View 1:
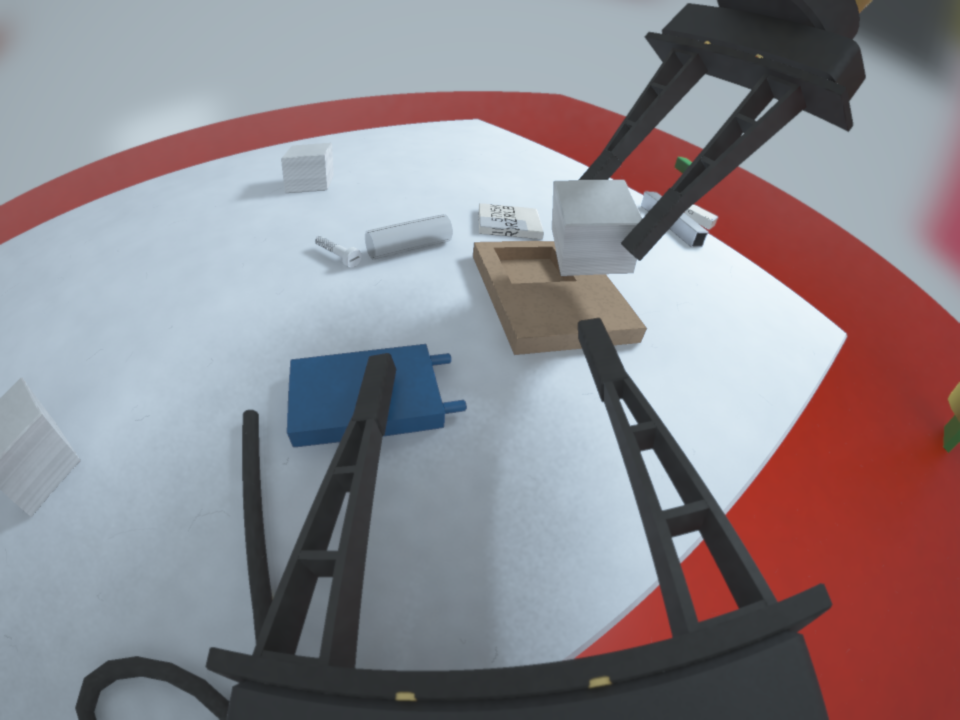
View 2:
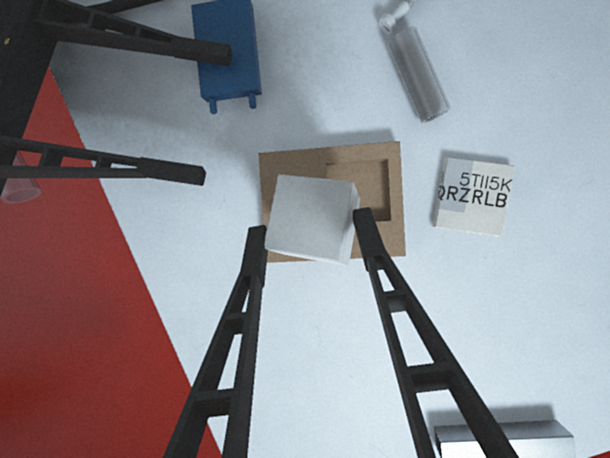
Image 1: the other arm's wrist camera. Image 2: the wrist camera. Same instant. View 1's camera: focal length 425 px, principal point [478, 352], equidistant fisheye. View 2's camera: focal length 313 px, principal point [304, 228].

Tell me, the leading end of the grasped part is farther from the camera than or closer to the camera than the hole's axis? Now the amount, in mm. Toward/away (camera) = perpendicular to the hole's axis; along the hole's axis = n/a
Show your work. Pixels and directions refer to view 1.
Bottom at [590, 250], hole at [534, 263]
Gap along the axis ≈ 21.5 mm
Pushed straight in, it lands at [581, 285]
Its miss has a component of 9.4 px closer to the camera
Scale that way ≈ 0.92 px/mm
Offset = 9.4 / 0.92 = 10.2 mm
=> Closer, 10.2 mm

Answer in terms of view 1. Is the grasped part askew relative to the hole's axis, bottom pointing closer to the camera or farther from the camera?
Farther

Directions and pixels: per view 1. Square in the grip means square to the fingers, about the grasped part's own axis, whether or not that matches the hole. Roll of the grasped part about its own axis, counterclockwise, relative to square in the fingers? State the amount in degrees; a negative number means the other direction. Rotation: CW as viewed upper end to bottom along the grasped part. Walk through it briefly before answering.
Across its bottom, its midline runs from [557, 251] to [623, 249]
Square in the fingers, that would run from [561, 259] to [618, 242]
So it's rolled about 20° clockwise
=> -20

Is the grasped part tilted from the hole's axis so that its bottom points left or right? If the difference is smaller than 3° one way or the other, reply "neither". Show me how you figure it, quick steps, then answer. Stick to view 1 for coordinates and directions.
Bottom at [590, 250]
30 mm back along its center line: [597, 202]
If it were straight, that would be at [605, 197]
The difference has a component of 7.2 px left
At about 2.13 px/mm, that's 7.2 / 2.13 = 3.4 mm
Its upper end leans asin(3.4 / 30) = 7° that way, so its bottom points right
=> Right

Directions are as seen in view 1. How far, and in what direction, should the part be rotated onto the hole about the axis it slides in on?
13 degrees counterclockwise

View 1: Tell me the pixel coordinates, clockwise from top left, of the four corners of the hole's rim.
[493, 247], [552, 246], [577, 281], [511, 283]

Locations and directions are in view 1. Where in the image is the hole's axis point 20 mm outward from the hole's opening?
[540, 231]

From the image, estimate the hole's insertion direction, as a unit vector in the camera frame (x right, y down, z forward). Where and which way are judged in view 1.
[-0.09, 0.73, 0.68]

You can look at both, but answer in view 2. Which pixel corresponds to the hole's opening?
[358, 192]

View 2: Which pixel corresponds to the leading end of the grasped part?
[321, 227]

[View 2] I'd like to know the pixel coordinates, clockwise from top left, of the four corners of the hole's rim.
[325, 163], [388, 158], [391, 220], [329, 224]

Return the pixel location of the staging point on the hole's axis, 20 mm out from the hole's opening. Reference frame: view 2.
[360, 189]

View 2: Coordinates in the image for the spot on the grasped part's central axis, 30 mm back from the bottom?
[307, 216]

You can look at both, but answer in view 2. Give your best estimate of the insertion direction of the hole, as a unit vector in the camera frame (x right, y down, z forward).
[0.10, -0.04, 0.99]

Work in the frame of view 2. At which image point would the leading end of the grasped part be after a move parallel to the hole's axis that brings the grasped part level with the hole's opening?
[323, 226]

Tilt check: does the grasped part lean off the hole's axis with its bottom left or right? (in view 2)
Right
